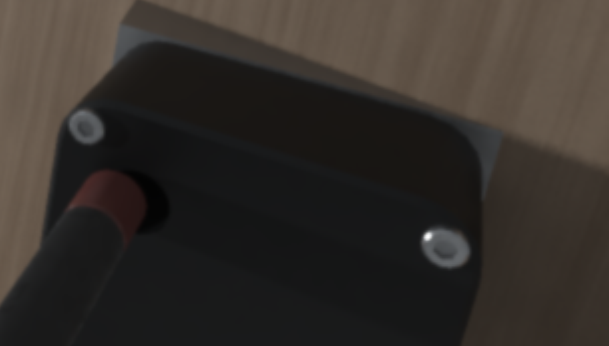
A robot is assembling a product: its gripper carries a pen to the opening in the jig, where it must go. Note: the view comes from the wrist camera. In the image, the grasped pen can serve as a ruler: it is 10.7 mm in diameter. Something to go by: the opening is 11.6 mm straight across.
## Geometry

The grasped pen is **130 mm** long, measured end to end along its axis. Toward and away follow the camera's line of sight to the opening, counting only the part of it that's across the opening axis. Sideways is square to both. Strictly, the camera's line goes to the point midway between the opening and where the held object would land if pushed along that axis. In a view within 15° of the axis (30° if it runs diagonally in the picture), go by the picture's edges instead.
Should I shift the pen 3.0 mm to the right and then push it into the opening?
No. Tilt the pen's tail end 2.5 degrees nearer to the camera, pivoting on its leading end. Then make that move, and push it straight in.
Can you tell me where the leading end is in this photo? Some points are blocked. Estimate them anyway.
(115, 196)
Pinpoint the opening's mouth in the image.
(135, 202)
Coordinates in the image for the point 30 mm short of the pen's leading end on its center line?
(51, 298)
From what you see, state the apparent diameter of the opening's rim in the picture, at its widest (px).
74 px
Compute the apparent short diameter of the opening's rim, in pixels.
58 px
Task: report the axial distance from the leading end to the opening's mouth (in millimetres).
2.1 mm
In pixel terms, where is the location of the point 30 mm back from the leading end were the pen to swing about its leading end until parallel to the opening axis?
(50, 288)
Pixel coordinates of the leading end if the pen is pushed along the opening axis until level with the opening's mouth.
(119, 191)
